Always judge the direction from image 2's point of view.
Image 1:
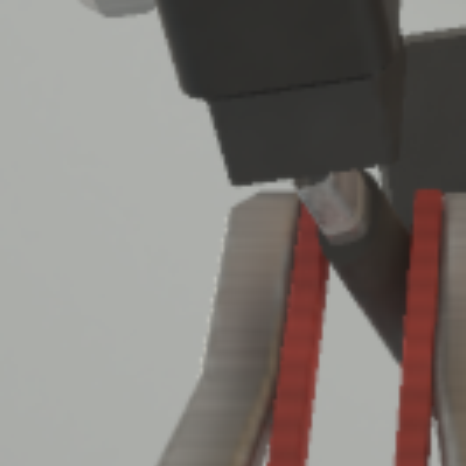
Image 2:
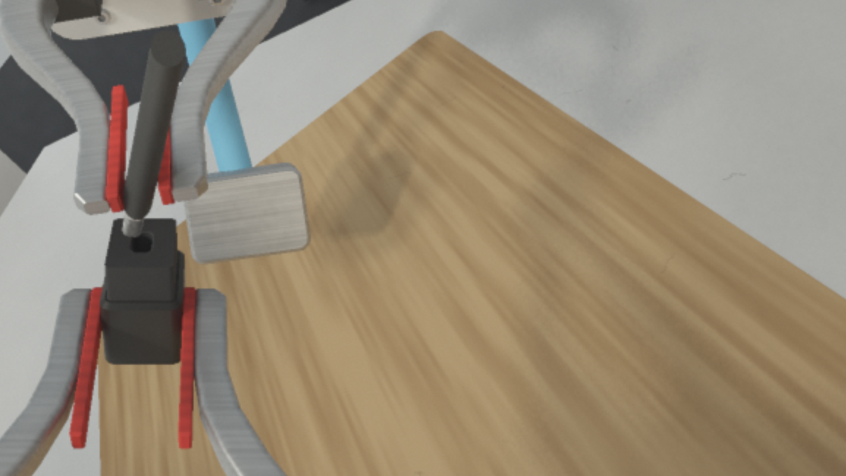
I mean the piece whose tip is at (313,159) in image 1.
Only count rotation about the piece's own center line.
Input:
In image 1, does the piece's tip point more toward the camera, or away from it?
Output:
toward
